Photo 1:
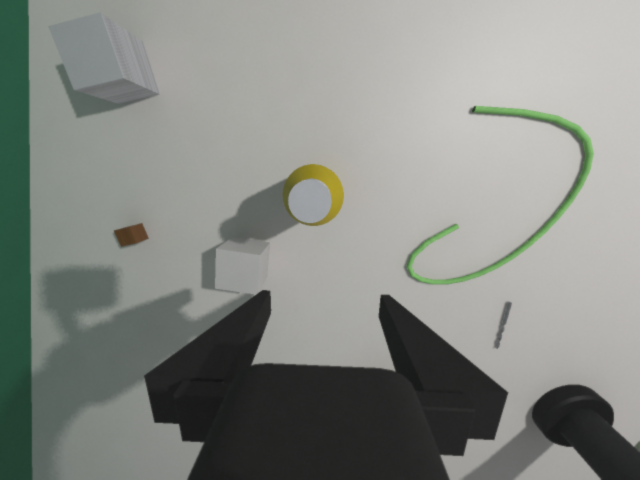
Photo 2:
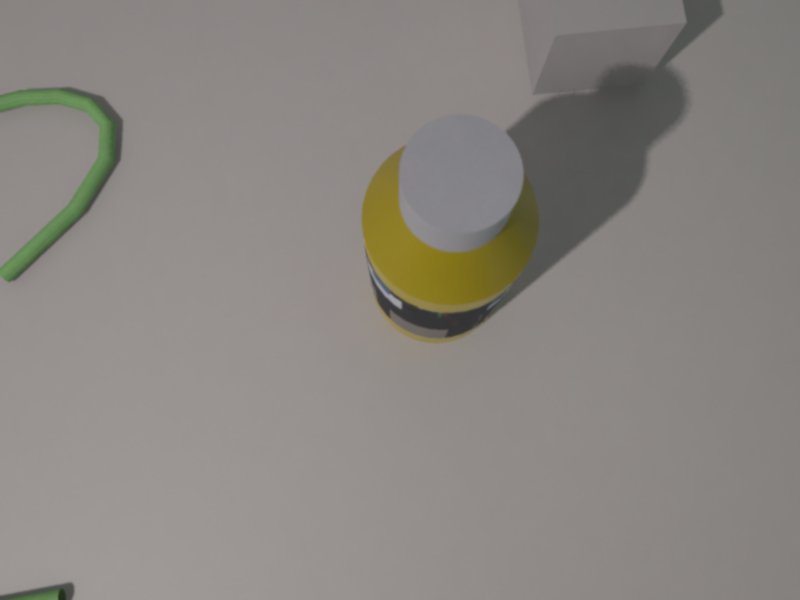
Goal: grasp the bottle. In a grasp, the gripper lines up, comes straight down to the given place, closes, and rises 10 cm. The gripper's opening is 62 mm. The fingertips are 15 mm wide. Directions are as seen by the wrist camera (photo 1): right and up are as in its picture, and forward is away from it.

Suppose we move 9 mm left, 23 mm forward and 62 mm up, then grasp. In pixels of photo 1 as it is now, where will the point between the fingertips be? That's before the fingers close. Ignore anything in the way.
(310, 200)

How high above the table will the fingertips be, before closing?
113 mm

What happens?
It's held firmly, and lifts cleanly.

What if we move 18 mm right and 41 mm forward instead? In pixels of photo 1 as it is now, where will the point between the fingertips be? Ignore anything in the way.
(347, 288)

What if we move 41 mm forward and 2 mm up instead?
(323, 286)

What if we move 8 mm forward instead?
(324, 299)

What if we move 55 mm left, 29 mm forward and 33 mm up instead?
(244, 245)

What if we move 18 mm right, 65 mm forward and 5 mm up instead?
(344, 277)

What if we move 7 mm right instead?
(337, 303)

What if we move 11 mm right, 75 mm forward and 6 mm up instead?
(335, 274)

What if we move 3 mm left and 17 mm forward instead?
(319, 296)
